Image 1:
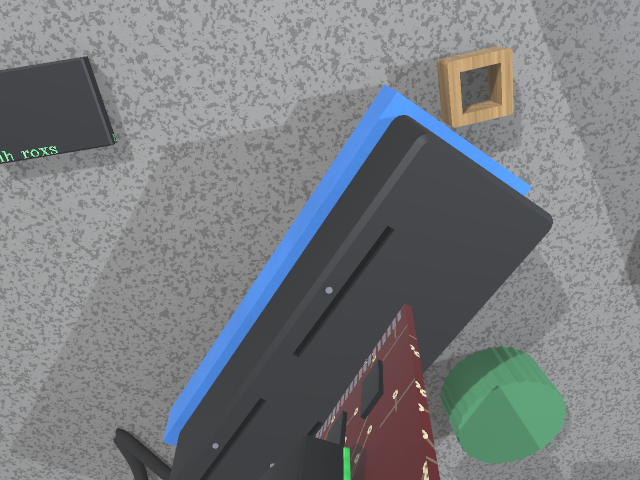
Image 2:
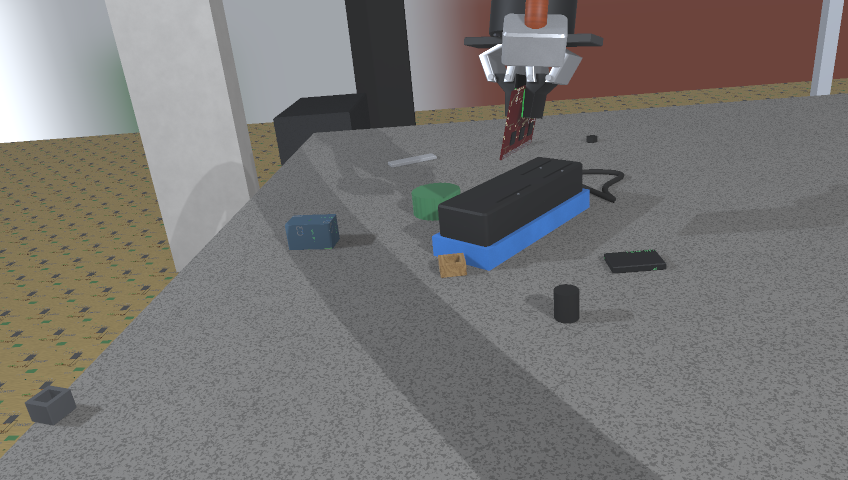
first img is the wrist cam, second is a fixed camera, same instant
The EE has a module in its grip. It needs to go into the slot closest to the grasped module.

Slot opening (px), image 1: (340, 295)
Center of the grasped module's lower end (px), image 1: (350, 389)
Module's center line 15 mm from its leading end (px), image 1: (347, 434)
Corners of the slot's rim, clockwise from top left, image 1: (387, 225), (394, 229), (299, 357), (292, 354)
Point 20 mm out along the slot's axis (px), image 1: (351, 338)
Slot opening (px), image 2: (514, 193)
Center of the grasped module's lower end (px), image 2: (515, 151)
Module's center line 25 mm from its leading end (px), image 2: (521, 121)
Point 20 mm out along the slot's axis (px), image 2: (513, 169)
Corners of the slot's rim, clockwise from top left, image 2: (495, 202), (529, 184), (532, 184), (497, 202)
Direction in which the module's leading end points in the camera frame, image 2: [-0.10, 0.84, 0.53]
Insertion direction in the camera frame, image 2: [0.09, 0.92, 0.38]
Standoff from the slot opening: 34.1 mm
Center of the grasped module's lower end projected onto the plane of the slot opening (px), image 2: (517, 191)
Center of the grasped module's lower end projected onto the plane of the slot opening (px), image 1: (332, 305)

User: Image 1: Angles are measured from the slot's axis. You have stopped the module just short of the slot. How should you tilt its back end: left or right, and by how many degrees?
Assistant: Right, 10°

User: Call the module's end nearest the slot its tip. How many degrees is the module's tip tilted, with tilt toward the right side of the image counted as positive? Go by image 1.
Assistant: 10°

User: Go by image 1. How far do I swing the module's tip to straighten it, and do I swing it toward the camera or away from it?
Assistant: 11°, toward the camera

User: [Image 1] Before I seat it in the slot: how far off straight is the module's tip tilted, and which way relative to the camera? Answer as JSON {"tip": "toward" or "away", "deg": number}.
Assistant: {"tip": "away", "deg": 11}

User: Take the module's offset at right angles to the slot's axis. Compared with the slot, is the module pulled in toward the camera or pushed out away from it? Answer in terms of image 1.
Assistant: Pushed out

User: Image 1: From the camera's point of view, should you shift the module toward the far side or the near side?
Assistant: The near side

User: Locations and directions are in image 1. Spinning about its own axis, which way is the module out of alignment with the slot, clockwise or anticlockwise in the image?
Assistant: It's out anticlockwise.
